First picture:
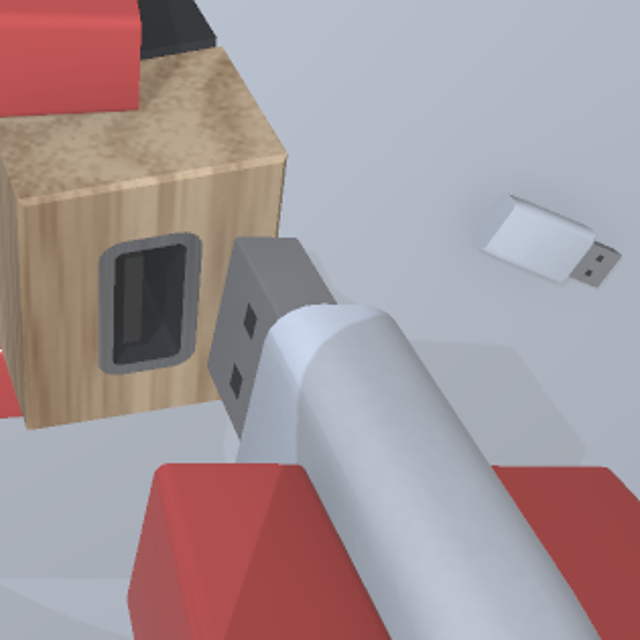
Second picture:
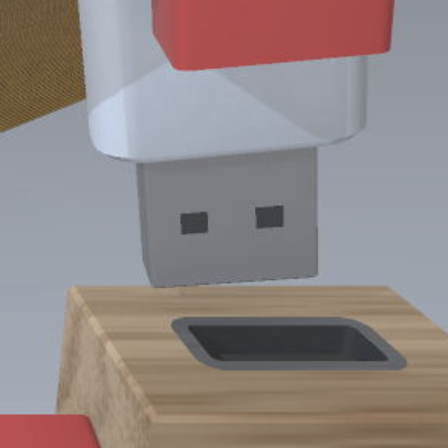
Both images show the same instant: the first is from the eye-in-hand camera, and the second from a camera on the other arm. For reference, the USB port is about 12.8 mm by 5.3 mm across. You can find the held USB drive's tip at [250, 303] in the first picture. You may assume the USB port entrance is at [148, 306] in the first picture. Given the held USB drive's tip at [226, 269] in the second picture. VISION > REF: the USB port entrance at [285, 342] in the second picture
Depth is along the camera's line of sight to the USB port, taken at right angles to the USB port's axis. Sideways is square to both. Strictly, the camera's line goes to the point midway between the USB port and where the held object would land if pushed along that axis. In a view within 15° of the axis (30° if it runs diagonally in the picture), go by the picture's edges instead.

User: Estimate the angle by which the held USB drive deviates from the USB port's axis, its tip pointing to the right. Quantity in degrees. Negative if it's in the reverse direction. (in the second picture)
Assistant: 7.8

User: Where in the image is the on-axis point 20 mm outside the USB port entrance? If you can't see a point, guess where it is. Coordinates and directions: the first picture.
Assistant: [248, 534]

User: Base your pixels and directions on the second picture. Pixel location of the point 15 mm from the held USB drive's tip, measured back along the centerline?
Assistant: [220, 95]

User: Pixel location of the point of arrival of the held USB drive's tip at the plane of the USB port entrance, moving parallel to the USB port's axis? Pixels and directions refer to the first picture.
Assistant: [236, 275]

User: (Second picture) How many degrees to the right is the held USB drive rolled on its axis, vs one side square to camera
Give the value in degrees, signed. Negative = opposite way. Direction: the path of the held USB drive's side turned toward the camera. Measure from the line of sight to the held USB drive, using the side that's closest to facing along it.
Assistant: 11.9

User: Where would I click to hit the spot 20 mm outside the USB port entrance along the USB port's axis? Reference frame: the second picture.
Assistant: [328, 83]

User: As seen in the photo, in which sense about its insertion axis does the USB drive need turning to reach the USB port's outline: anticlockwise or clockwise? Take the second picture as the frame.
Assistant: anticlockwise

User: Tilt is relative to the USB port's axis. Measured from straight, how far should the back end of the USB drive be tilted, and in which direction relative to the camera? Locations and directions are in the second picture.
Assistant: 8.9°, away from the camera

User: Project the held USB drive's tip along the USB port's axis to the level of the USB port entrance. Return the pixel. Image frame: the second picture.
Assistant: [222, 300]

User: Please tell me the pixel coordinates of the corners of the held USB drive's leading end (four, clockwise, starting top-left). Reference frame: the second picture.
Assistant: [141, 260], [300, 248], [318, 278], [151, 290]

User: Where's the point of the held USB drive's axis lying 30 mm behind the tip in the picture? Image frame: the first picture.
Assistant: [423, 636]

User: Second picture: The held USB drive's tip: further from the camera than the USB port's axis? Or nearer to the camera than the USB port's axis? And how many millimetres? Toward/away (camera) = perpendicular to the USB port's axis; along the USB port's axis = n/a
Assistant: Further, 4.8 mm

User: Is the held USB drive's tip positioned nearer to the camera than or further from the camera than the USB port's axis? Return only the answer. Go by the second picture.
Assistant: Further

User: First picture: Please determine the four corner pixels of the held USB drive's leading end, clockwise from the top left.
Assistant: [234, 234], [298, 235], [265, 368], [205, 366]
